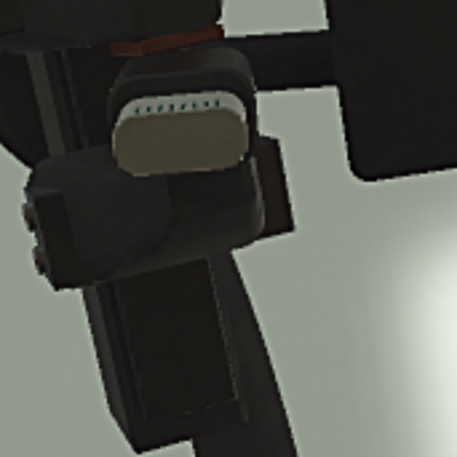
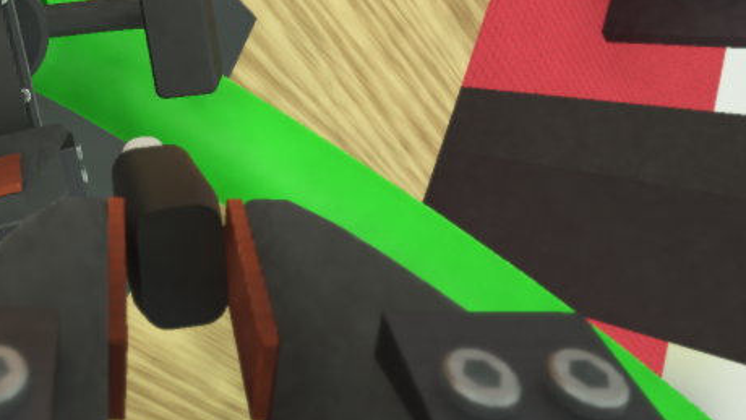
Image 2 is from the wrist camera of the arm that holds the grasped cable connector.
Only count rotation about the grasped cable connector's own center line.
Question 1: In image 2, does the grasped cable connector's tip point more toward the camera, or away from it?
away
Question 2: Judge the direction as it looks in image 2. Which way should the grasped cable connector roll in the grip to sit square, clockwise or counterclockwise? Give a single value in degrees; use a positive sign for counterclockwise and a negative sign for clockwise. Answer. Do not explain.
-6
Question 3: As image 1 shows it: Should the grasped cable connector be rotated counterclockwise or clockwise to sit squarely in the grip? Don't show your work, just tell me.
counterclockwise
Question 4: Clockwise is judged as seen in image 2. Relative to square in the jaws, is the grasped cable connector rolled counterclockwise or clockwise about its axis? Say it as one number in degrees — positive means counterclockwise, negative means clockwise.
6
